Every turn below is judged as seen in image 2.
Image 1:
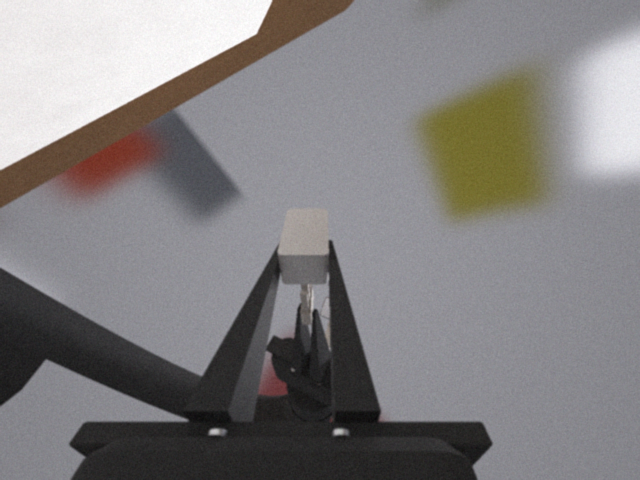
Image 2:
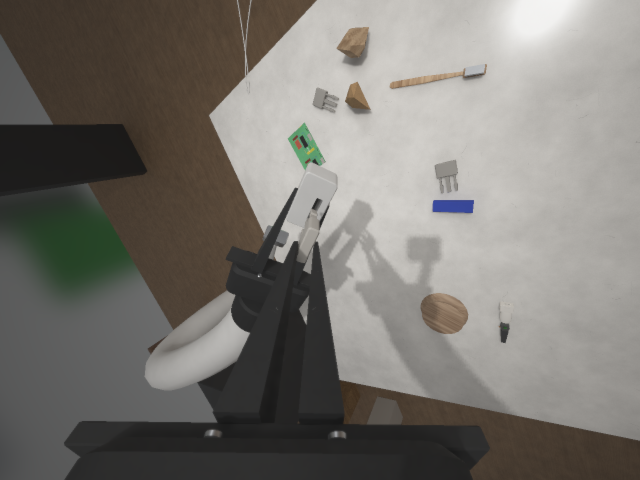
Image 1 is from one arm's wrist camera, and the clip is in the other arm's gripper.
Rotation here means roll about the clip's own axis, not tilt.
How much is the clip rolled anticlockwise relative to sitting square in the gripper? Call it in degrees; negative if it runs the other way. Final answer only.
-23

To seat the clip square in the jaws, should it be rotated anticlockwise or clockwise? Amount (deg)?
23° anticlockwise
